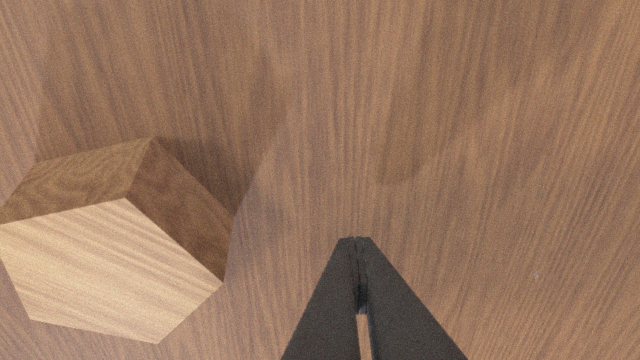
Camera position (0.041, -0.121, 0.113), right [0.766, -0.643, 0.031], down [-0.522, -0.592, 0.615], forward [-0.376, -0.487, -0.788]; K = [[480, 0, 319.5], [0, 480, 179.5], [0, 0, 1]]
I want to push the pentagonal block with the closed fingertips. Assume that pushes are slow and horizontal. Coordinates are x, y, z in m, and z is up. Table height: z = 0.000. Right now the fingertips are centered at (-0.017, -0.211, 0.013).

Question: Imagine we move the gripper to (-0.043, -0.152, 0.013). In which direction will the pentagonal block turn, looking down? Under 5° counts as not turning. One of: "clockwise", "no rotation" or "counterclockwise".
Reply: counterclockwise
